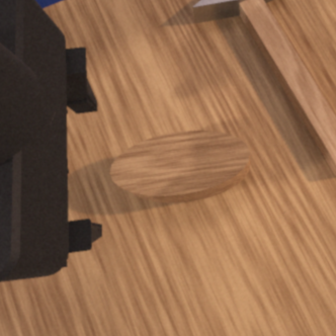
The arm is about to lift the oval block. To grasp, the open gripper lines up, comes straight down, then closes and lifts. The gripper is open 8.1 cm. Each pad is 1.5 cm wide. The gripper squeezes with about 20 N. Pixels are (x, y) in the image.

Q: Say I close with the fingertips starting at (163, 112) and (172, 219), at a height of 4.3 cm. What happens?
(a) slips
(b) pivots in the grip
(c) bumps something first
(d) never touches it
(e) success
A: d
